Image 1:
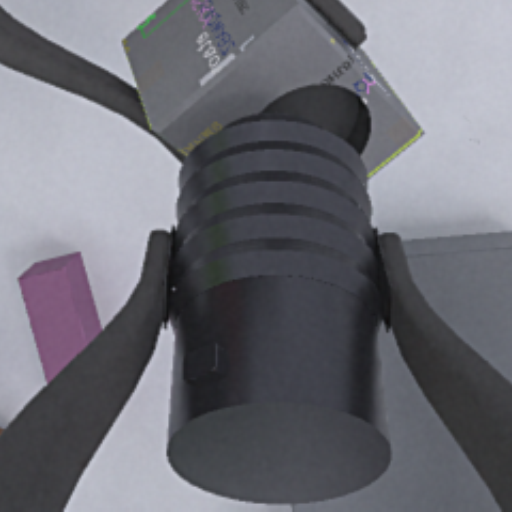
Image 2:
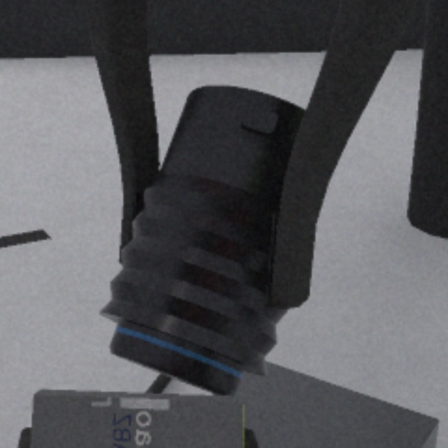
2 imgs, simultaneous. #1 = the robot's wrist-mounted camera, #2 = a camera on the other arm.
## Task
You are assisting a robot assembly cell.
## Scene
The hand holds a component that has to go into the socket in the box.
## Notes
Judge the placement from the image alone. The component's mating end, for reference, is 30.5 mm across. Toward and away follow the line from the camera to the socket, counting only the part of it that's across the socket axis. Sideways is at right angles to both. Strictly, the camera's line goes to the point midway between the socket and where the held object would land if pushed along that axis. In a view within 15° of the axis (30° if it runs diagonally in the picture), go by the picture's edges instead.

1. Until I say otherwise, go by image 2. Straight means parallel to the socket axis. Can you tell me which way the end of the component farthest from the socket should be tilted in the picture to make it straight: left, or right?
Left
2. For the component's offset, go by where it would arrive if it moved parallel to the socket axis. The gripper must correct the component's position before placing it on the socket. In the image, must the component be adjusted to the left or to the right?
To the left
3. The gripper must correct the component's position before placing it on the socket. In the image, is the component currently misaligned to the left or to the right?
To the right
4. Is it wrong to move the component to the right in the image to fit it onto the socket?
Yes
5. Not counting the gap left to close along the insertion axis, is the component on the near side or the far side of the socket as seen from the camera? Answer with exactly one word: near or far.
near
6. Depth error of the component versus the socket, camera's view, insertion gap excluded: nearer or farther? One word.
nearer
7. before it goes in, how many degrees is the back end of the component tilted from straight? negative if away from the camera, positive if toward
+4.4°
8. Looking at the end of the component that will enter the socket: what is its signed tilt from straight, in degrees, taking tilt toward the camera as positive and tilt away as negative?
-4.4°
